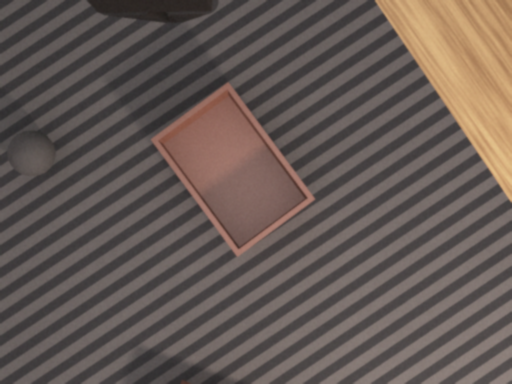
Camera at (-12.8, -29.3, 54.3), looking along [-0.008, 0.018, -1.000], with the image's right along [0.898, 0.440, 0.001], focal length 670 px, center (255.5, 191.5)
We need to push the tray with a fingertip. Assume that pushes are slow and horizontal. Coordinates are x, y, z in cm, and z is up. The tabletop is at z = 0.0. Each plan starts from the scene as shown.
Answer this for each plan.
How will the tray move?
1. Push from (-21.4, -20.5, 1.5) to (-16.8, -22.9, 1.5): It slides, and turns clockwise by about 15° (seen from above).
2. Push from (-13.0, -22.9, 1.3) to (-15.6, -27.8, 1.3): It slides along with almost no turn.
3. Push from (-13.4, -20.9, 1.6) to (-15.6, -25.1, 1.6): It slides, and turns counterclockwise by about 15° (seen from above).
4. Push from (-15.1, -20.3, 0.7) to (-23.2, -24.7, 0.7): It slides, and turns counterclockwise by about 30° (seen from above).
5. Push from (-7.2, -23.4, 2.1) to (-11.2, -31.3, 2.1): It slides, and turns clockwise by about 35° (seen from above).
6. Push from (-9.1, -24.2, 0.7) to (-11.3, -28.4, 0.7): It slides, and turns clockwise by about 25° (seen from above).
